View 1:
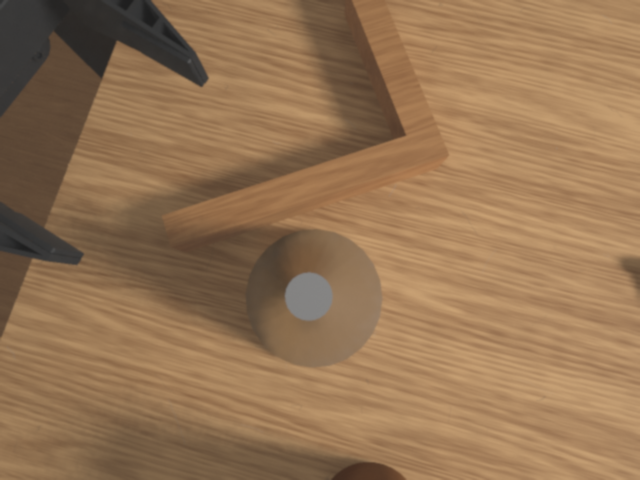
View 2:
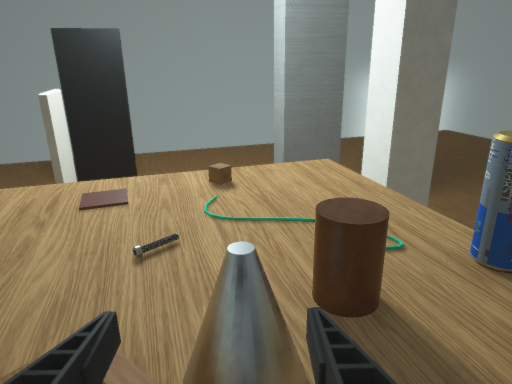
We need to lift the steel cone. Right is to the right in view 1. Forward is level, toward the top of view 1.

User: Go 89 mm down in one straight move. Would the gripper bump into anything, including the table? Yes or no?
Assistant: Yes
